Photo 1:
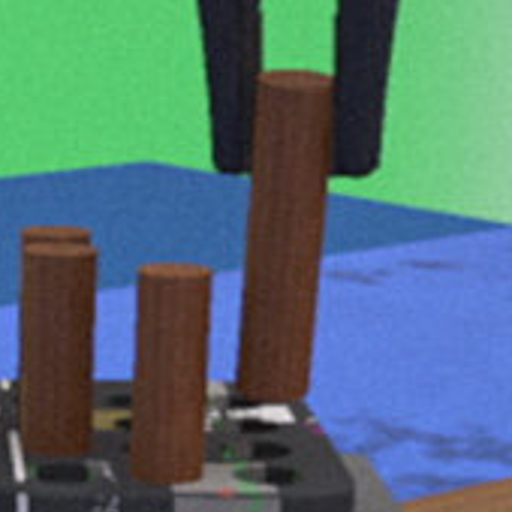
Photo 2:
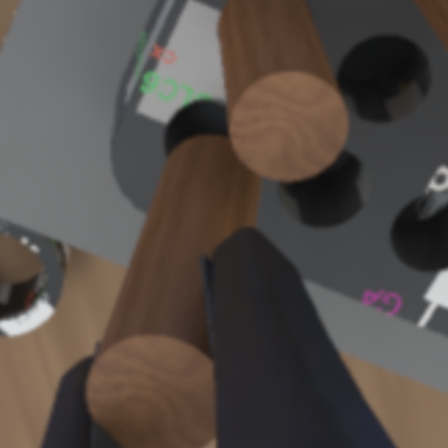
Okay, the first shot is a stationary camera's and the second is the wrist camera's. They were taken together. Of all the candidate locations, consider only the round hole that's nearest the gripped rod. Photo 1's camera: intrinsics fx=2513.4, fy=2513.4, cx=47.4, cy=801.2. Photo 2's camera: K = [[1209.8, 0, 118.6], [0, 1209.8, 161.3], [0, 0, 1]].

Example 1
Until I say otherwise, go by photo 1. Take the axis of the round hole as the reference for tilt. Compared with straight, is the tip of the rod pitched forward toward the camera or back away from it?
The tip is pitched back away from the camera.
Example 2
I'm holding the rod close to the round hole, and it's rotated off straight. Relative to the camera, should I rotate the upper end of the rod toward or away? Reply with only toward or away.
away
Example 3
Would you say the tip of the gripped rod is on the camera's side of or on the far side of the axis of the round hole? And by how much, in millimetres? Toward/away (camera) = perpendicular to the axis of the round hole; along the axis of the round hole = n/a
Camera's side, 1 mm
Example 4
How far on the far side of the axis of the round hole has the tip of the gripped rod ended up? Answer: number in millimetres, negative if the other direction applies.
-1
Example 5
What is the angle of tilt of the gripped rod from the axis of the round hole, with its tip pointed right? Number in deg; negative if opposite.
-1
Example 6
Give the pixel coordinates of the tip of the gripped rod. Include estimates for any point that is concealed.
(271,388)
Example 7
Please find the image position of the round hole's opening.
(269,475)
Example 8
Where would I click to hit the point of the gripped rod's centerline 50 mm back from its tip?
(297,82)
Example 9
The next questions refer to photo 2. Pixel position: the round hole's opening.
(209,140)
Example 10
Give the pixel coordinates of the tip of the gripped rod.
(211,181)
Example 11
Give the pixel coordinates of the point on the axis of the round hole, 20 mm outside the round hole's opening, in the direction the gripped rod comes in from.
(214,204)
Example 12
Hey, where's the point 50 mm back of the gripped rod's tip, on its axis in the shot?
(157,394)
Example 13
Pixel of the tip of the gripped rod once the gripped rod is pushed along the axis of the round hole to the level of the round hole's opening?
(208,135)
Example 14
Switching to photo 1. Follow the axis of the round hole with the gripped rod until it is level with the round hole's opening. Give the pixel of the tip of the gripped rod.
(266,476)
